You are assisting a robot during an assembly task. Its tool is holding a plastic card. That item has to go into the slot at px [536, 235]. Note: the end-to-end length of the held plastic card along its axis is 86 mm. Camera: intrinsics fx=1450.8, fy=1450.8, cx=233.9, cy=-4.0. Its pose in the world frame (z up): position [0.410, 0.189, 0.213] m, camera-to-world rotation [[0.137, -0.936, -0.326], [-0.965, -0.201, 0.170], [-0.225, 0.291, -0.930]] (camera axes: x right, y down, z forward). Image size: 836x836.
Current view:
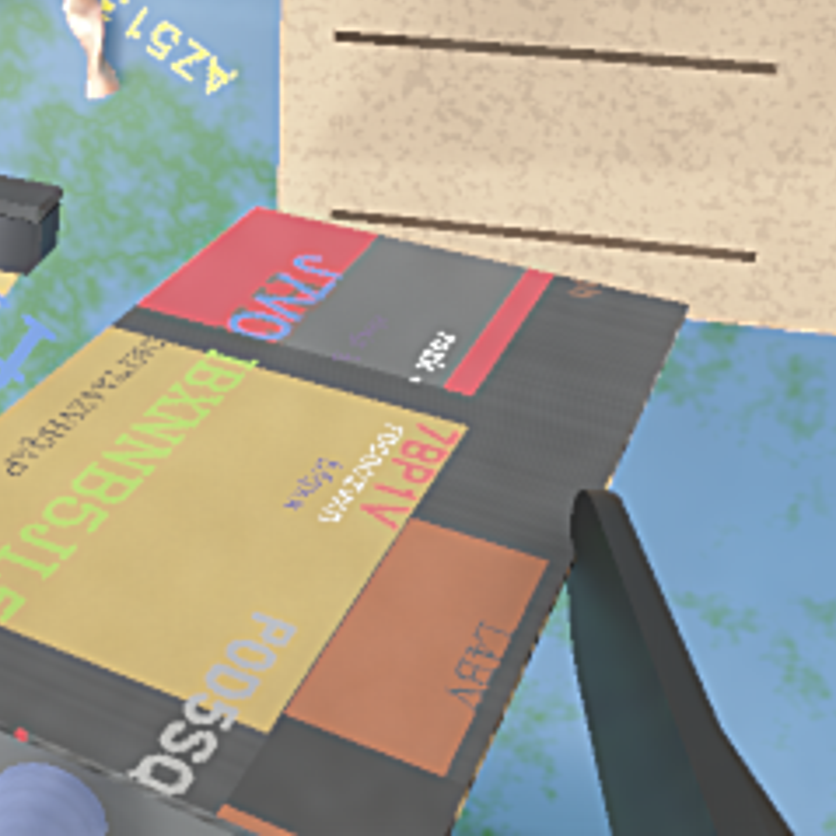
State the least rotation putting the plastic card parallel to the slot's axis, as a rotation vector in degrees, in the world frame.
[15, 1, 0]
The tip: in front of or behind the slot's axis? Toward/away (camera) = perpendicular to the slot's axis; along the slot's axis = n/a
In front
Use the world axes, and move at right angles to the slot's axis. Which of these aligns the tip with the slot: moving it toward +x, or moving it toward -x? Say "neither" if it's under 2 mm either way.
-x
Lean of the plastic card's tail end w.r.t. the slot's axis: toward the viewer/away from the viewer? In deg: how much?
0°
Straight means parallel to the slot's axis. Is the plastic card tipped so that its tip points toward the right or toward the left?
Its tip points toward the right.
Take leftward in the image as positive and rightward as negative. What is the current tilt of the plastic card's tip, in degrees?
-15°
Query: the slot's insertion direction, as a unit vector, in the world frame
[0.00, 0.00, -1.00]
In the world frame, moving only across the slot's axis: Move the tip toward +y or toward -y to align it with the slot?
-y
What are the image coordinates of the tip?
(458, 254)
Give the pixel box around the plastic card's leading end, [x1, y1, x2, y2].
[266, 207, 677, 307]
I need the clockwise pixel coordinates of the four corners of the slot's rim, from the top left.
(335, 209), (749, 251), (748, 262), (335, 219)
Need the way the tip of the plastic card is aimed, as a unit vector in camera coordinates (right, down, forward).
[0.46, -0.25, 0.85]
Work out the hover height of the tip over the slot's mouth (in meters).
0.0175
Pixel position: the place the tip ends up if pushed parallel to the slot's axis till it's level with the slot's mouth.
(469, 193)
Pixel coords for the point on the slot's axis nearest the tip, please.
(531, 300)
